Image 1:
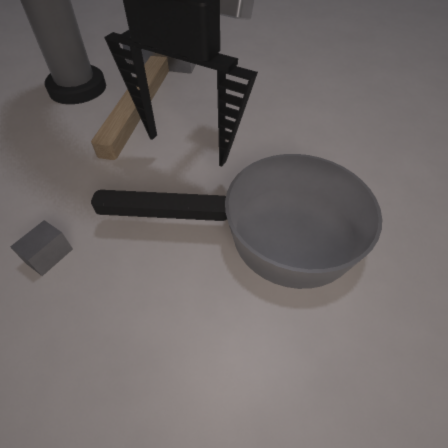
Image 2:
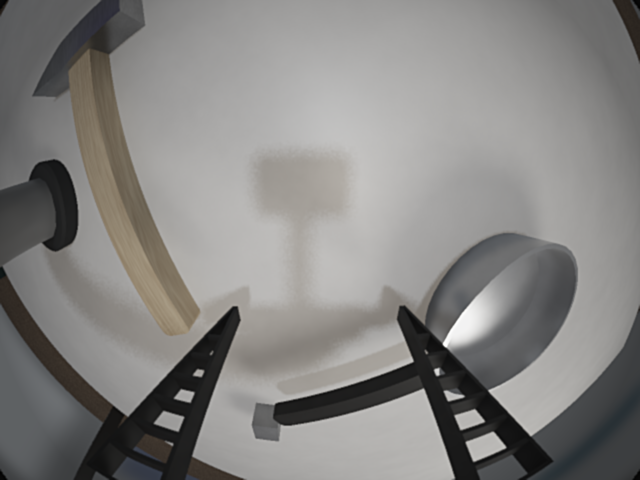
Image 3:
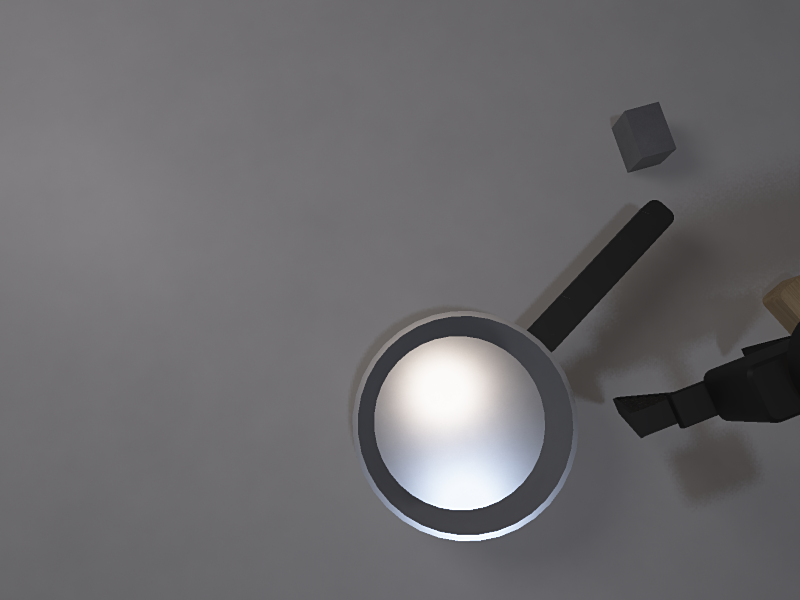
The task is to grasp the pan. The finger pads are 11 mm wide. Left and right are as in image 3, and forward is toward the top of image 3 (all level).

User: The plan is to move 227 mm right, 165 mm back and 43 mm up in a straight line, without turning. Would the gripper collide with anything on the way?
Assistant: No.
